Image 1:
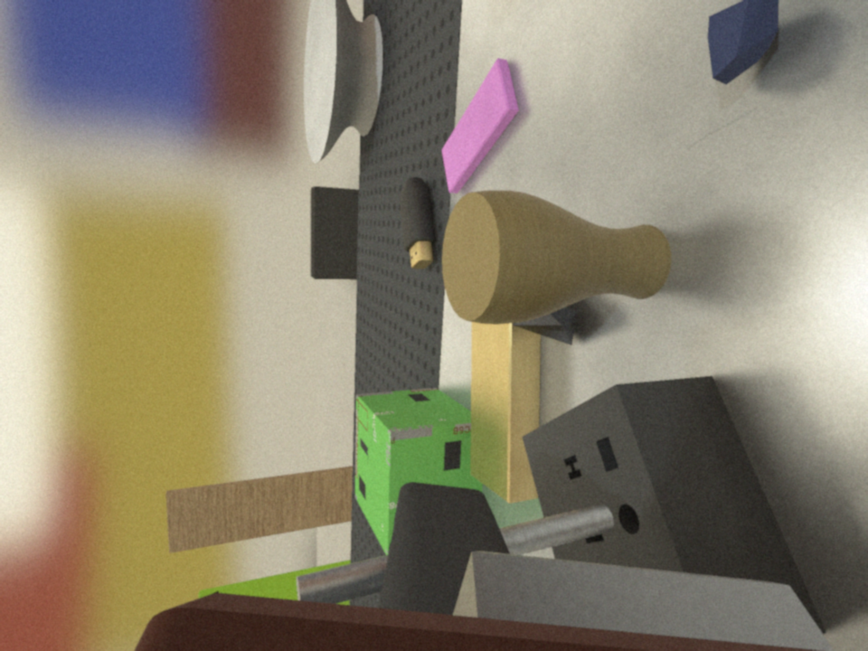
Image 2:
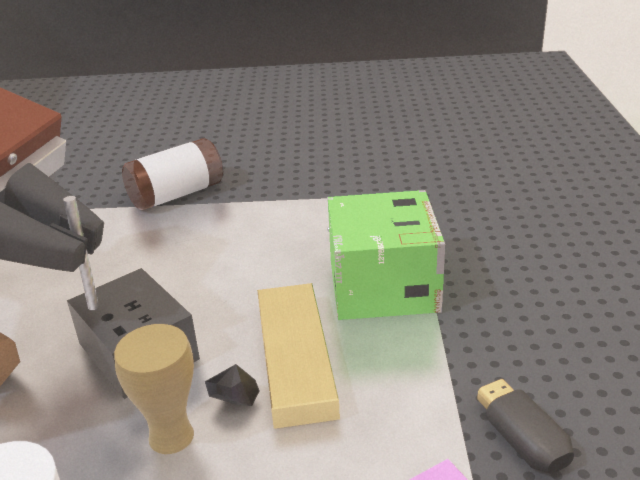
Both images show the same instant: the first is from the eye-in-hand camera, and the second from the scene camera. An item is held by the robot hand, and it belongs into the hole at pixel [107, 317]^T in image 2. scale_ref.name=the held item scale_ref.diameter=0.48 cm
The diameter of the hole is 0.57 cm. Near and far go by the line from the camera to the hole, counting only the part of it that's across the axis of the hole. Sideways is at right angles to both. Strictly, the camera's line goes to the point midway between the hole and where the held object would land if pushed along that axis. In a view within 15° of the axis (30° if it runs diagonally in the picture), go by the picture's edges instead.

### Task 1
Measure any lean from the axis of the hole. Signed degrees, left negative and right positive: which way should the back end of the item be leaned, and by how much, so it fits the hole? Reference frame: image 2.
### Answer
-2°
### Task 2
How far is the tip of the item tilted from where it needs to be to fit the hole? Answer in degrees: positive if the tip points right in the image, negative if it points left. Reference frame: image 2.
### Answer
-2°
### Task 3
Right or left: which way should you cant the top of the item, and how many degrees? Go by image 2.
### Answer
Left, 2 degrees
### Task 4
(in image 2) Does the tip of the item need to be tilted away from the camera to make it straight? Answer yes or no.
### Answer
yes
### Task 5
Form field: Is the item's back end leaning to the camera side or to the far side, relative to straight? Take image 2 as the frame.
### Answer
The back end leans 2° to the far side.
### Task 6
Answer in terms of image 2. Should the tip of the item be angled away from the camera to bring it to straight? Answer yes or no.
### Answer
yes
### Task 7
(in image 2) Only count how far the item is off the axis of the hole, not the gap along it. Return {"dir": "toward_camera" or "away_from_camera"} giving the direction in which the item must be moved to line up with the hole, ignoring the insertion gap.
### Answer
{"dir": "away_from_camera"}
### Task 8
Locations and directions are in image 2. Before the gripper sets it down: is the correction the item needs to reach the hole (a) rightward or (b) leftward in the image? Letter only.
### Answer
a
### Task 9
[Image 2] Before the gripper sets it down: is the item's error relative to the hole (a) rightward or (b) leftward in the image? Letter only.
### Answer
b
